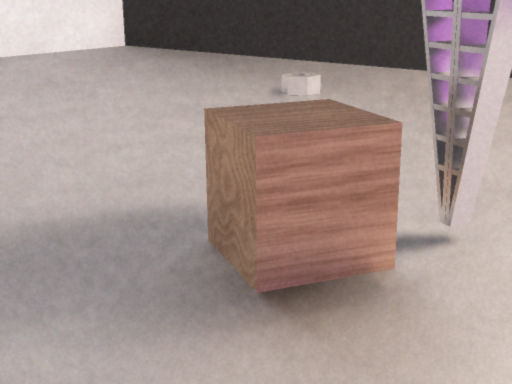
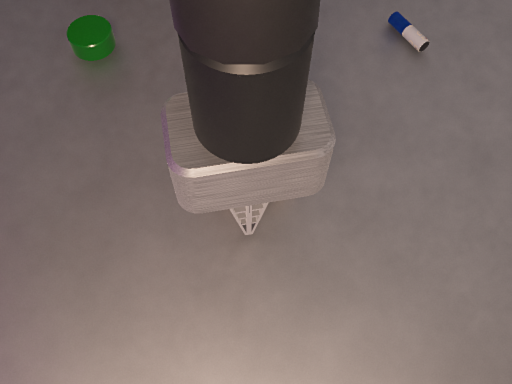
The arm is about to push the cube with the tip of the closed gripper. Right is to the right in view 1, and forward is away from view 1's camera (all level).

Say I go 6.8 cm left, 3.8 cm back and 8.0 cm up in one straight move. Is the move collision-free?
No
